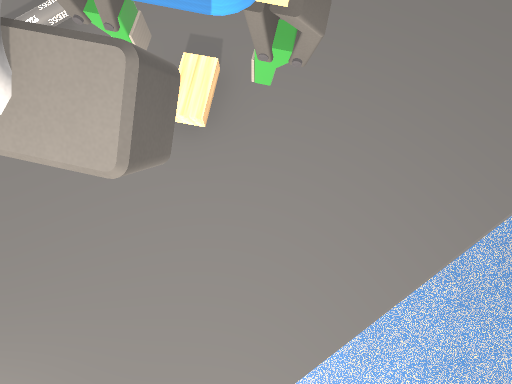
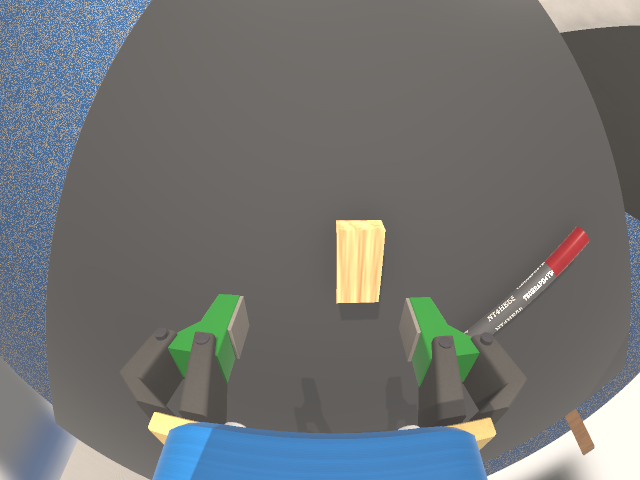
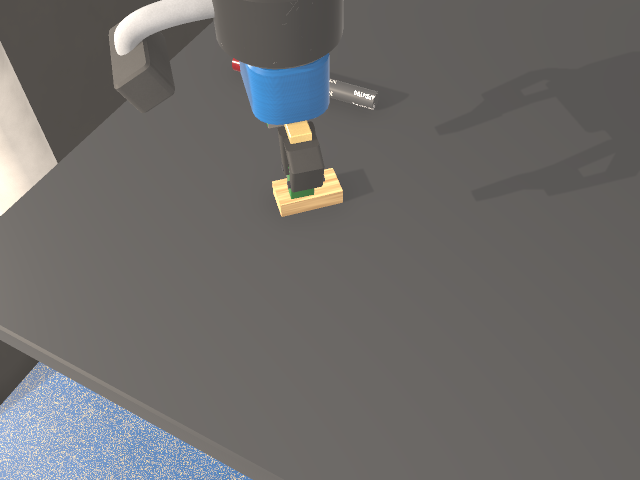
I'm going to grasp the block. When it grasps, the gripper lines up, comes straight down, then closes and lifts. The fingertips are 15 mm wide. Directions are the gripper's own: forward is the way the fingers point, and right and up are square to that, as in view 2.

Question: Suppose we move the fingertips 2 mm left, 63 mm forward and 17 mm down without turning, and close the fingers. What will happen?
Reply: A finger hits the block on the way in.

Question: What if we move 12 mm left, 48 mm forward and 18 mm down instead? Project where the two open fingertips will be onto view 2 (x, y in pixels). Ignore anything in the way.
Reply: (249, 277) and (356, 279)

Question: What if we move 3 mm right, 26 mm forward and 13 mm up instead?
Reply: (264, 248) and (401, 249)

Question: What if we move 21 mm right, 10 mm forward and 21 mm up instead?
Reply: (301, 251) and (455, 253)

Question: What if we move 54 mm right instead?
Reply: (388, 313) and (514, 305)

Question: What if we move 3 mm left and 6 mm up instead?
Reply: (236, 297) and (396, 300)

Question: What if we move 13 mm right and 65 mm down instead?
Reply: (291, 400) and (401, 399)

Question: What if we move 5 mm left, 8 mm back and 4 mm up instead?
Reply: (227, 315) and (395, 319)

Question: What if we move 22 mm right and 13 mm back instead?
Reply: (302, 338) and (465, 333)
